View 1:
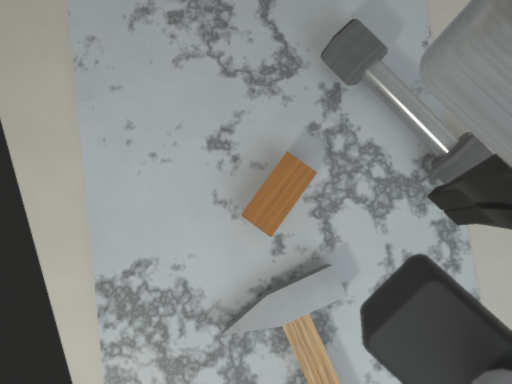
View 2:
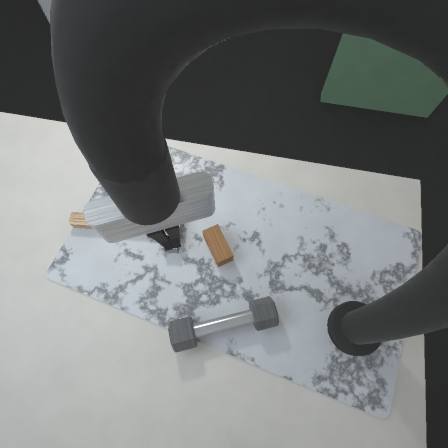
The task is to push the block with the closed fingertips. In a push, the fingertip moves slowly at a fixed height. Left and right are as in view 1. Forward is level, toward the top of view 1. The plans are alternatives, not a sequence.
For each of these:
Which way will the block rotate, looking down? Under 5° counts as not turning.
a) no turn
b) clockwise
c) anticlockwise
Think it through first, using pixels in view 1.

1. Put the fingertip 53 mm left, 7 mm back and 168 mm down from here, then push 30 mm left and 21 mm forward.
Center of mass: (278, 195)
Path: (305, 228) to (271, 203)
Looking along the push, its line passes 10 mm left of the center of mass.
Pushing on the left turns it clockwise.
Answer: b

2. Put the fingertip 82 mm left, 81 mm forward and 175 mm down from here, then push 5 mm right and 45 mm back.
Center of mass: (278, 195)
Path: (271, 131) to (277, 179)
Looking along the push, its line passes 1 mm left of the center of mass.
The fingertip meets that side 48° from head-on, so it slides along it, and the force ends up left of the center of mass.
That turns it clockwise.
Answer: b
